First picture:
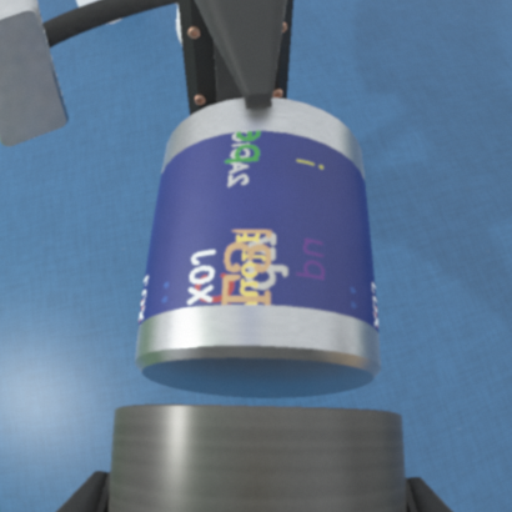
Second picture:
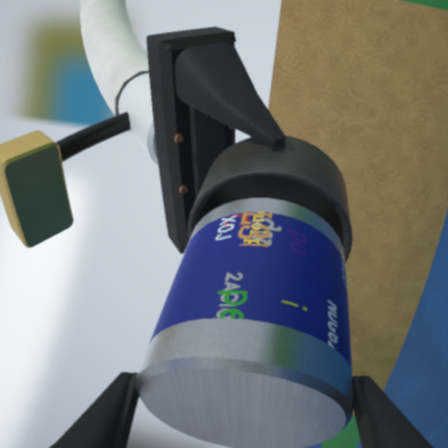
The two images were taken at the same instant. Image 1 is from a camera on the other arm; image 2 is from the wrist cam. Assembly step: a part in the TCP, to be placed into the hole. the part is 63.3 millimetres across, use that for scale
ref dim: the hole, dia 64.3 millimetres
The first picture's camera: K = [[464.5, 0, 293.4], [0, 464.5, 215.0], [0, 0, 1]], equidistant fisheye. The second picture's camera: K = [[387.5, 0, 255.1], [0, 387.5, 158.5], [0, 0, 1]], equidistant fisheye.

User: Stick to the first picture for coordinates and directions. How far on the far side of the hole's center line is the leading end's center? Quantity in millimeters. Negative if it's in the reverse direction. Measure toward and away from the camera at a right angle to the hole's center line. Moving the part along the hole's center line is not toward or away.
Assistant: -0.1
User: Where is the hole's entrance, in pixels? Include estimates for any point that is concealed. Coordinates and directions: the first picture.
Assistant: (258, 421)
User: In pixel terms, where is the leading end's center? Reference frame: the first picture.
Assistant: (257, 382)
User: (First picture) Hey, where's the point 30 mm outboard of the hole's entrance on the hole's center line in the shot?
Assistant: (260, 311)
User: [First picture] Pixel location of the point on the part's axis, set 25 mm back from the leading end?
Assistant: (259, 293)
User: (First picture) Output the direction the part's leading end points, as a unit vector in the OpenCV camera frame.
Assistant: [0.01, 0.86, -0.51]
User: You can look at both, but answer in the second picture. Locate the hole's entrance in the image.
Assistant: (268, 243)
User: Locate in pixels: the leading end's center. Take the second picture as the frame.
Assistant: (266, 259)
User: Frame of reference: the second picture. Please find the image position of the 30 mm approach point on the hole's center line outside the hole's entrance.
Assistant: (261, 295)
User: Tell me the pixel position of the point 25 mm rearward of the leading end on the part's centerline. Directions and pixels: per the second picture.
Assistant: (258, 305)
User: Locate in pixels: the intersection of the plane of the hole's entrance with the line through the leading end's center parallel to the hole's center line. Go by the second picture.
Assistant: (268, 242)
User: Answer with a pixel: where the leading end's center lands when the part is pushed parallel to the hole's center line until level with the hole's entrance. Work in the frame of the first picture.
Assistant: (257, 421)
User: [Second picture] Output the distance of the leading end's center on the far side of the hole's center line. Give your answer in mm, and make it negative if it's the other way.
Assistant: -0.3
